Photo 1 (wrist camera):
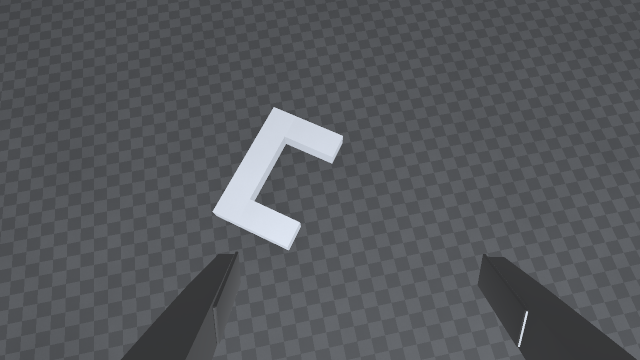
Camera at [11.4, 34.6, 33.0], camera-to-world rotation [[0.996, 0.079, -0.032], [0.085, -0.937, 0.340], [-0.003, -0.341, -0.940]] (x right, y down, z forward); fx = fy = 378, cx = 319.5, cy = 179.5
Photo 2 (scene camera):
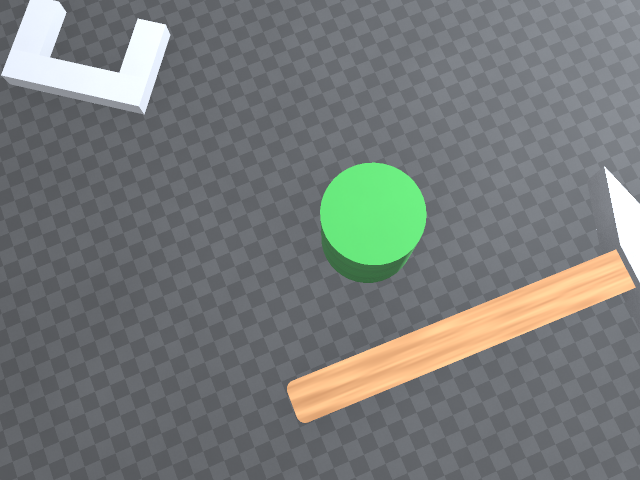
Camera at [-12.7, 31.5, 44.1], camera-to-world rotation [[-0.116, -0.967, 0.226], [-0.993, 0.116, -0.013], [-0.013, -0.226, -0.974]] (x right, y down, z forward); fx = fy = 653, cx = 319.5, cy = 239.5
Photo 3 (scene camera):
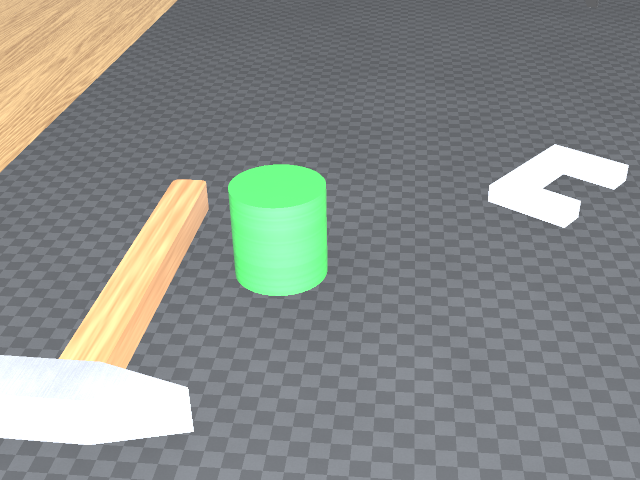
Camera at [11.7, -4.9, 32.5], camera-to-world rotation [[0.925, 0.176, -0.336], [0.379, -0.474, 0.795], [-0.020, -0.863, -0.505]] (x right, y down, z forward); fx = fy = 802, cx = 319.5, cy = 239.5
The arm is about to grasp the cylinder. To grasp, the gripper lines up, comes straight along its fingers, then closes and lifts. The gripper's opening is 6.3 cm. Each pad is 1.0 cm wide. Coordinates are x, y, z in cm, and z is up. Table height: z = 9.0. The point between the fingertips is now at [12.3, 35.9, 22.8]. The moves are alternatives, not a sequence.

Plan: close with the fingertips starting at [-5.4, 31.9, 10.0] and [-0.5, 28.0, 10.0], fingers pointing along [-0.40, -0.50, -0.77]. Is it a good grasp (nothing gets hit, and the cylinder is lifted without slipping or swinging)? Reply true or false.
false

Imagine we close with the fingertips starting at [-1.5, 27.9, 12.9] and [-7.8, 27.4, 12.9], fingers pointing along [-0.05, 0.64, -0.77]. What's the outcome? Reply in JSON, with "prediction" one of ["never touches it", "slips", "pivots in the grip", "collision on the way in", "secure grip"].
{"prediction": "secure grip"}

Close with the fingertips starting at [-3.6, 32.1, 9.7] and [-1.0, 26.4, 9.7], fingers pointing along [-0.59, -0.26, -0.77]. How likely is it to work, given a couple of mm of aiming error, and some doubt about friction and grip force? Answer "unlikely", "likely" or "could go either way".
unlikely

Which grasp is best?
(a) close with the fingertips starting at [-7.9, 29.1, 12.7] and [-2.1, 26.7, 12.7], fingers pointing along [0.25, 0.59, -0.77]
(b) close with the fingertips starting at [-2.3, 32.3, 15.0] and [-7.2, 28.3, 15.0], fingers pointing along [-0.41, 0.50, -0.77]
(a)

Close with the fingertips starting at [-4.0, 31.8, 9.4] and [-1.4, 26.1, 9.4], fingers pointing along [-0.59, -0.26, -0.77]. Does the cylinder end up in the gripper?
No

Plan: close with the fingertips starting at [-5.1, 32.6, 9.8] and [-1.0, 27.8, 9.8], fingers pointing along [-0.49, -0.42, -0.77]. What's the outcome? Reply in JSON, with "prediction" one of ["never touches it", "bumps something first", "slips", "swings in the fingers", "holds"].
{"prediction": "slips"}

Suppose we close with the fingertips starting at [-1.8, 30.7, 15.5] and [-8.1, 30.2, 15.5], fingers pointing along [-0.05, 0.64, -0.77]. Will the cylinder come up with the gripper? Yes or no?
No

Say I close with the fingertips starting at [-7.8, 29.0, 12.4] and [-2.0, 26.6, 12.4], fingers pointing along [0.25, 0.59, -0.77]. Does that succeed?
Yes.
